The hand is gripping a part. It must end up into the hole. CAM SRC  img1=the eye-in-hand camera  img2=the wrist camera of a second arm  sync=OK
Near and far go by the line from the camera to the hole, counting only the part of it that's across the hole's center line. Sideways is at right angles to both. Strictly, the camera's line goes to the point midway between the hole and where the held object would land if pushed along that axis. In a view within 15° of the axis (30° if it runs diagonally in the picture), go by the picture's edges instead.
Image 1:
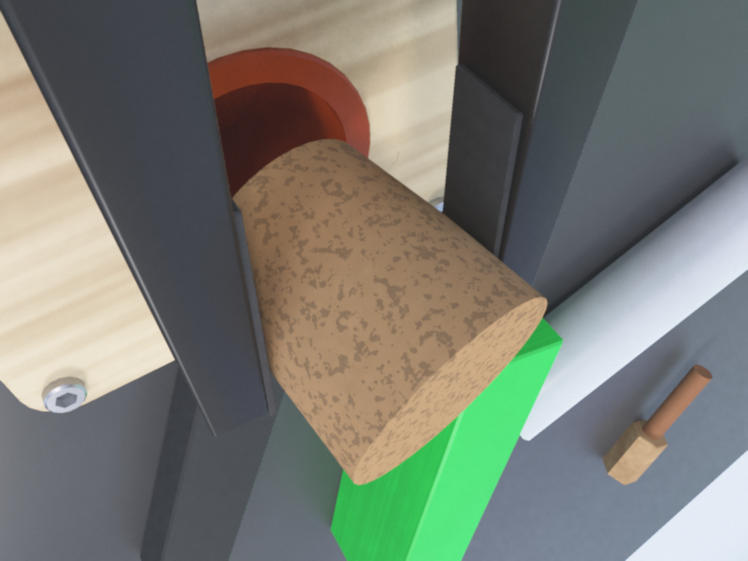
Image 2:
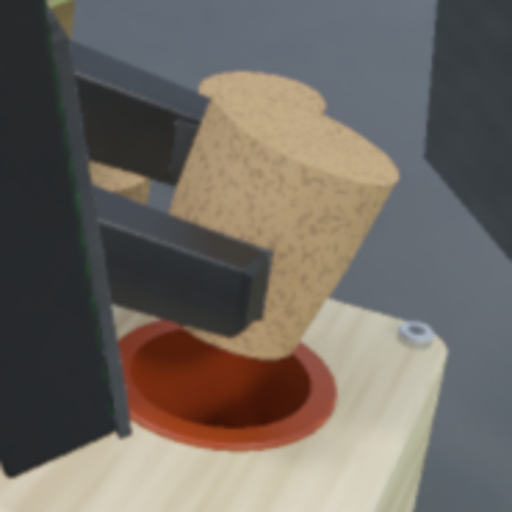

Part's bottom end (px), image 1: (286, 218)
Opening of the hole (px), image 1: (256, 176)
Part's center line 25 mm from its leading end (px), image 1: (429, 367)
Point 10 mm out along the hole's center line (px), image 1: (288, 222)
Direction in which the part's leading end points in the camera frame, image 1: [-0.65, -0.67, 0.35]
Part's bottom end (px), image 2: (222, 312)
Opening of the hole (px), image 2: (221, 374)
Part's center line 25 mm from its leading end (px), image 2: (295, 158)
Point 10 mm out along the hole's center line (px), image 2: (229, 315)
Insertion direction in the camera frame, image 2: [-0.15, 0.90, 0.42]
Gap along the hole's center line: 10.3 mm
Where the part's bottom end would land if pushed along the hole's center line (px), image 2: (213, 373)
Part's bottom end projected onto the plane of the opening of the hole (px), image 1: (252, 170)

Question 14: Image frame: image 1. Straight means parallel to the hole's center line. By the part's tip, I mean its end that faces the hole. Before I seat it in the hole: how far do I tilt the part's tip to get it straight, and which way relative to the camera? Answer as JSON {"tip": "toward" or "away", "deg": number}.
{"tip": "away", "deg": 15.8}

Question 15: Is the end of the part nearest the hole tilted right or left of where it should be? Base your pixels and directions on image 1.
left

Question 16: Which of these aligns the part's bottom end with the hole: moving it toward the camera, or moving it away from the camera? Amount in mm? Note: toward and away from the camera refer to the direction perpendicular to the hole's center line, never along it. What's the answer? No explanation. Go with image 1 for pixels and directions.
Away, 1.1 mm
